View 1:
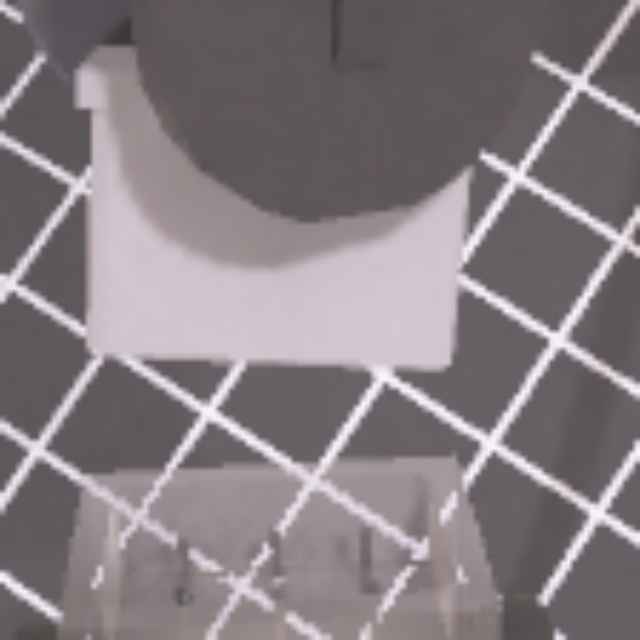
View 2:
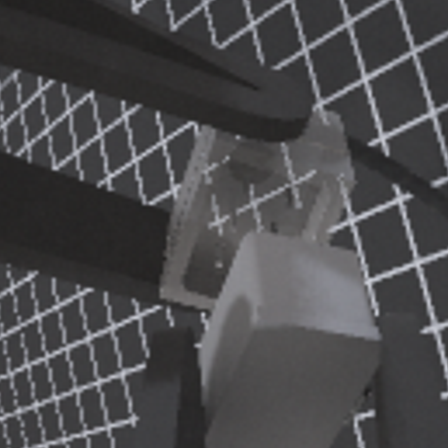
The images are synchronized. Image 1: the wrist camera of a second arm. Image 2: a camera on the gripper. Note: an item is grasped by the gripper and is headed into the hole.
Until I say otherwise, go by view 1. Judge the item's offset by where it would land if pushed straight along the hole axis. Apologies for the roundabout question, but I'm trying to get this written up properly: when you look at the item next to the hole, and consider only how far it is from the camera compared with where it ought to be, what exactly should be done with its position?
Move it closer to the camera
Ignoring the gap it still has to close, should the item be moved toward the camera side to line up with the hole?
Yes
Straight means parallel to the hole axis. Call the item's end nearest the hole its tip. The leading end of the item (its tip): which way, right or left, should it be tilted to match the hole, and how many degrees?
Right, 6°
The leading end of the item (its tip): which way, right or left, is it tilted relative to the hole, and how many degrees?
Left, 6°
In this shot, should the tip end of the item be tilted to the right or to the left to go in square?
It should be tilted to the right.
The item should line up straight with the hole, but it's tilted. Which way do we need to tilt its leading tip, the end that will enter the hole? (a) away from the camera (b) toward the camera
a
